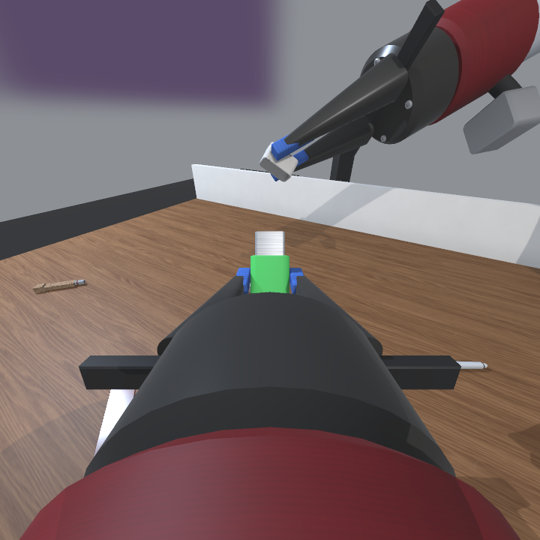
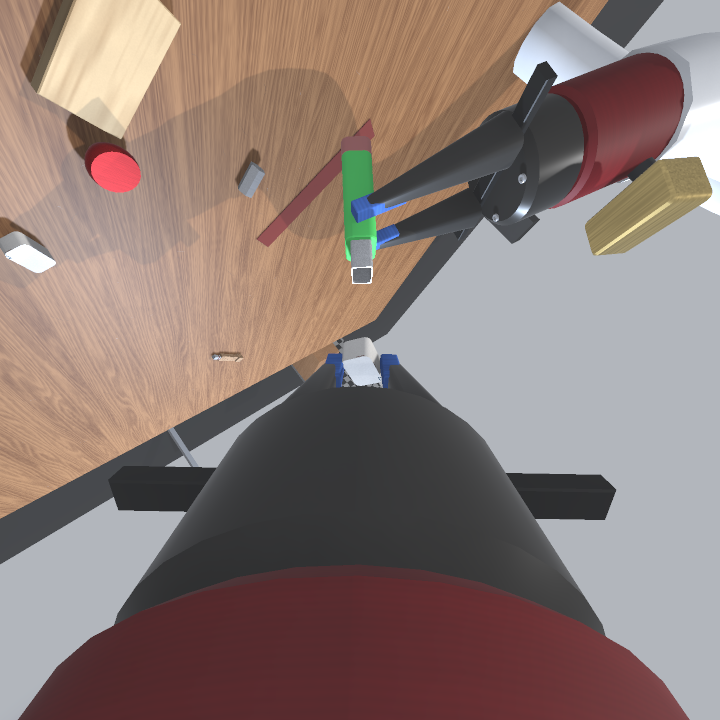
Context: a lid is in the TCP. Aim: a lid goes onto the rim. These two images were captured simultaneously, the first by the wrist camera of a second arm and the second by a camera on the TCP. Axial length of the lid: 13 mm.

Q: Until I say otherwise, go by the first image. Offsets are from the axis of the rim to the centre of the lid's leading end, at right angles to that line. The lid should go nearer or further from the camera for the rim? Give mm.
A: Nearer, 1.9 mm.
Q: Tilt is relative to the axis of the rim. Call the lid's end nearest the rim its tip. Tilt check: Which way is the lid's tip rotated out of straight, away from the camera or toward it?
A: The tip is rotated 4° toward the camera.
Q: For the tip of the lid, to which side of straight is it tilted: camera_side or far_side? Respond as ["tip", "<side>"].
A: ["tip", "camera_side"]
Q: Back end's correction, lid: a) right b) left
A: b
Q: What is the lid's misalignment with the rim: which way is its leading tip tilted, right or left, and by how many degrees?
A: Left, 26 degrees
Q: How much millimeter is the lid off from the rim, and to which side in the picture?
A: 3.5 mm to the right
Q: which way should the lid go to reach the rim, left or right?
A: left
